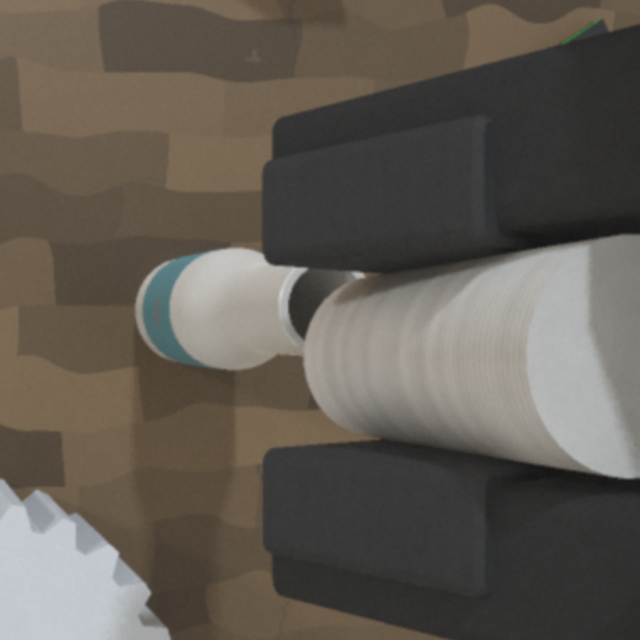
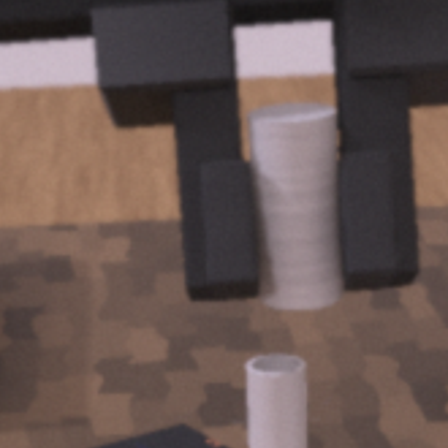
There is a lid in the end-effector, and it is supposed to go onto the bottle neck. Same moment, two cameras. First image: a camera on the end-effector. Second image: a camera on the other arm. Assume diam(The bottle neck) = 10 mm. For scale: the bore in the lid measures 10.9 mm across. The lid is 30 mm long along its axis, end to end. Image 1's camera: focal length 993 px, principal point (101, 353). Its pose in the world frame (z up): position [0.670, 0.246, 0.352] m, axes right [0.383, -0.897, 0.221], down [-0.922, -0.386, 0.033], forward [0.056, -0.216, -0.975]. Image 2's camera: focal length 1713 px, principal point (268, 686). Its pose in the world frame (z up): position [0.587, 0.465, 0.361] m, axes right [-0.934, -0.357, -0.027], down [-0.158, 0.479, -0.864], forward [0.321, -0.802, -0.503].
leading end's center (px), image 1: (377, 356)
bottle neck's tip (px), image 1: (327, 306)
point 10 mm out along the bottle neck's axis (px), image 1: (378, 304)
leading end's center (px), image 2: (301, 297)
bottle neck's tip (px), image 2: (276, 364)
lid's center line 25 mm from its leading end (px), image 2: (293, 142)
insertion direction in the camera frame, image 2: [0.03, 0.86, 0.50]
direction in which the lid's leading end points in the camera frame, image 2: [0.06, 0.86, 0.50]
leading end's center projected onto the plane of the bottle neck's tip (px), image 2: (302, 364)
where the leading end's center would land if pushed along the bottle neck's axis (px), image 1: (318, 352)
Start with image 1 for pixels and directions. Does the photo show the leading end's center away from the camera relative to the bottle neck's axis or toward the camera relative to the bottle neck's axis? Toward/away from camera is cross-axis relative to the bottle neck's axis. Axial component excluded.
toward
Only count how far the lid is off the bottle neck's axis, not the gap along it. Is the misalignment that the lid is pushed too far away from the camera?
No
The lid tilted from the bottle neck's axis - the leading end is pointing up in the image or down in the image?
down
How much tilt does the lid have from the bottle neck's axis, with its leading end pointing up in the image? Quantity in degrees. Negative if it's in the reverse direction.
-2
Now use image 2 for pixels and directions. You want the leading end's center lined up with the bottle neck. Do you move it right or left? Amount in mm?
left, 5 mm
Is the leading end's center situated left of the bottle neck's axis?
no
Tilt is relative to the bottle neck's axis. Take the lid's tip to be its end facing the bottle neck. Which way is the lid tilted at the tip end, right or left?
Right
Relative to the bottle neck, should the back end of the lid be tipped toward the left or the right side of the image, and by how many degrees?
Toward the right side, 2 degrees
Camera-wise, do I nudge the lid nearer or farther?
farther
